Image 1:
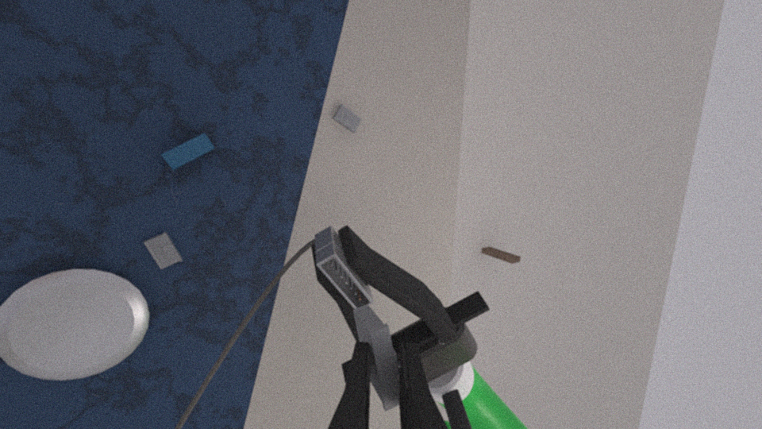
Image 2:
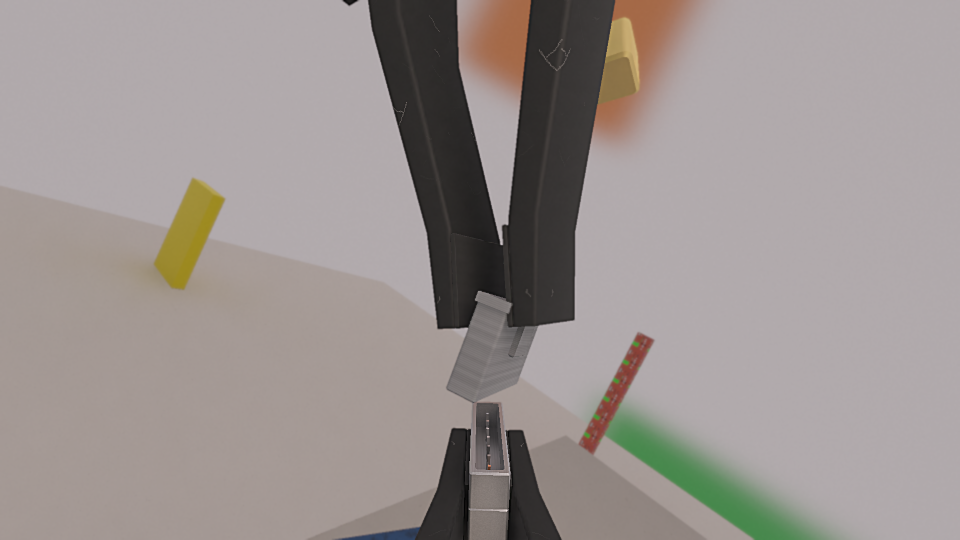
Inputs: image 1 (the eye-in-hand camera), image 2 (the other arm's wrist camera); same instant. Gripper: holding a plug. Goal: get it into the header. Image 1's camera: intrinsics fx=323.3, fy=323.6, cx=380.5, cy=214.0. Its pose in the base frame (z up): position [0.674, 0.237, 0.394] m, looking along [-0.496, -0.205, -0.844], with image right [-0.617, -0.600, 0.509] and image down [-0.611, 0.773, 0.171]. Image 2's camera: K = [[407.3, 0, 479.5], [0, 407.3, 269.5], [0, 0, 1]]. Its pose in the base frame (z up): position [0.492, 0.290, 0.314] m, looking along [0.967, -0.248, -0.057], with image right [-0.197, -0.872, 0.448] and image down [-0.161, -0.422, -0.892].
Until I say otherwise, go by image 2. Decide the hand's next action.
Swing the plug's back end 18 deg left and 11 deg closer to the camera, pivoting on its leading end. Roll it 23 deg counterclockwise, as seen from its back end. Shift the plug 1 mm right and 15 mm farther from the camera. Then guide it straight in.
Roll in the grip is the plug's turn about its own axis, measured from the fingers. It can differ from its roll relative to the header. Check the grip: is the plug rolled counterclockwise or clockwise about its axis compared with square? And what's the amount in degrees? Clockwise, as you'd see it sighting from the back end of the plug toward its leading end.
12 deg counterclockwise
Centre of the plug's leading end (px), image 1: (367, 340)
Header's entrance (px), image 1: (346, 285)
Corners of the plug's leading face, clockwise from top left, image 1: (352, 309), (367, 303), (380, 369), (366, 375)
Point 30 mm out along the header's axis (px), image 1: (356, 339)
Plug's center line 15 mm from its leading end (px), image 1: (381, 361)
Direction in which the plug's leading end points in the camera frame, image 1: [-0.39, -0.17, 0.90]
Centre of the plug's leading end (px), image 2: (486, 386)
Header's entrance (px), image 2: (488, 431)
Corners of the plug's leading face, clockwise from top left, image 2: (444, 389), (494, 374), (517, 384), (473, 404)
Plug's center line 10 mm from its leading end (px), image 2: (501, 345)
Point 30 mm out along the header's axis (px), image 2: (492, 326)
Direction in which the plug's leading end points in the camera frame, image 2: [-0.35, 0.94, -0.02]
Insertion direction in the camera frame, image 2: [-0.03, 0.99, 0.16]
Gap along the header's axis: 20 mm
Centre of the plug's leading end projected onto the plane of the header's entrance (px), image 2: (483, 465)
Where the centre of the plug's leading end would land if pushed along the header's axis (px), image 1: (360, 305)
